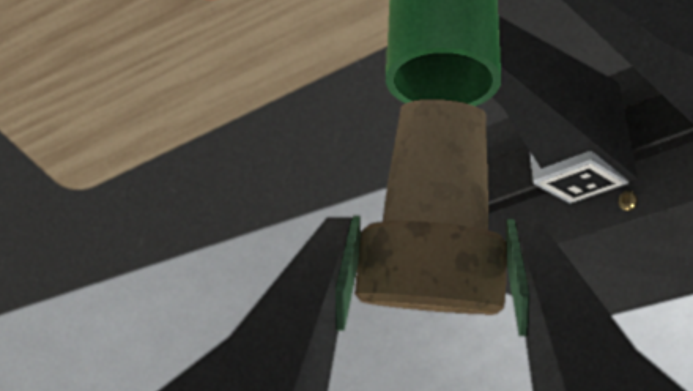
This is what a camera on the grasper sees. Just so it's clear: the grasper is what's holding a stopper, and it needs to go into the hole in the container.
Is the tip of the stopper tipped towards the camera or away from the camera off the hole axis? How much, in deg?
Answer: 17 degrees towards
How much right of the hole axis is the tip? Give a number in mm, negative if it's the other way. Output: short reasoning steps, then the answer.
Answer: Tip at [443, 111], hole at [443, 81]
Gap along the axis ≈ 5.8 mm
Pushed straight in, it lands at [443, 81]
Its miss has a component of 0.0 px left
Scale that way ≈ 6.06 px/mm
Offset = 0.0 / 6.06 = 0.0 mm
Final answer: 0.0
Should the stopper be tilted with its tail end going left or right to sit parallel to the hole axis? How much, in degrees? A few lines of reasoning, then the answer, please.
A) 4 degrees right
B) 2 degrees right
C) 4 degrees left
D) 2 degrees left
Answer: Tip at [443, 111]
30 mm back along its center line: [428, 307]
If it were straight, that would be at [443, 295]
The difference has a component of 14.6 px left
At about 6.92 px/mm, that's 14.6 / 6.92 = 2.1 mm
Its tail end leans asin(2.1 / 30) = 4° that way, so its tip points right
Final answer: A
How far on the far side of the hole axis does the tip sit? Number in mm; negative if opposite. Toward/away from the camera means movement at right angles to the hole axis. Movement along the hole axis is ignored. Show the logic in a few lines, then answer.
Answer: Tip at [443, 111], hole at [443, 81]
Gap along the axis ≈ 5.8 mm
Pushed straight in, it lands at [443, 81]
Its miss has a component of 0.3 px away from the camera
Scale that way ≈ 3.34 px/mm
Offset = 0.3 / 3.34 = 0.1 mm
Final answer: 0.1
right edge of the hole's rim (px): [492, 81]
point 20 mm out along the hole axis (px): [443, 192]
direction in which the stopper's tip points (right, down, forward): [0.09, -0.93, 0.36]
